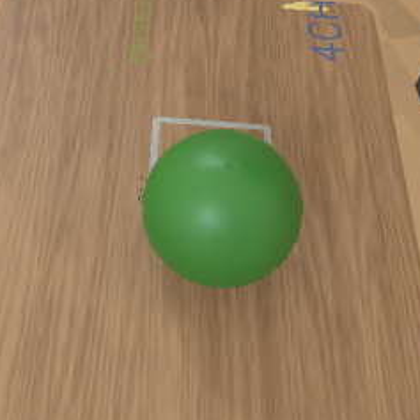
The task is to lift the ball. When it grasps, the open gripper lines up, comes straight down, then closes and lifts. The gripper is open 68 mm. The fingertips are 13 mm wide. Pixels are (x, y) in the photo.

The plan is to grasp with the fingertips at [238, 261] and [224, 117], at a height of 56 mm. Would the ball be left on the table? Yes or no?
Yes
